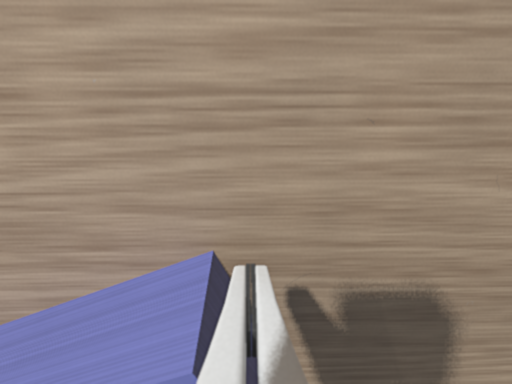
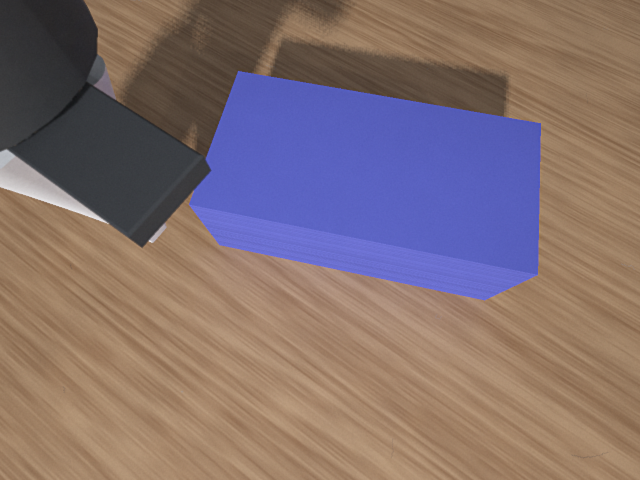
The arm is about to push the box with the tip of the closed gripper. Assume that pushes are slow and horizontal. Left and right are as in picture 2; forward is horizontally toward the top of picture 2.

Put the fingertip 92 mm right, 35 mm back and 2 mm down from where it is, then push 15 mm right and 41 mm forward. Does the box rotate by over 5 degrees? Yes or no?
Yes
